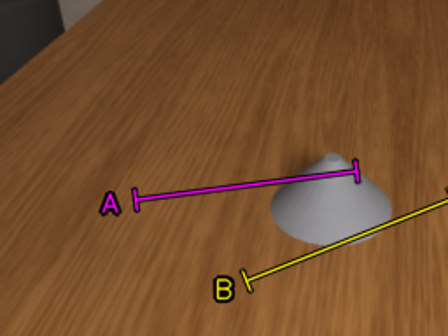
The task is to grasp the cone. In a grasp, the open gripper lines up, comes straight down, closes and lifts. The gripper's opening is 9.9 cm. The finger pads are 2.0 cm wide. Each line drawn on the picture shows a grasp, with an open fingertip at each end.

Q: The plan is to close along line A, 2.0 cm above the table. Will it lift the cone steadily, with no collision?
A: No.
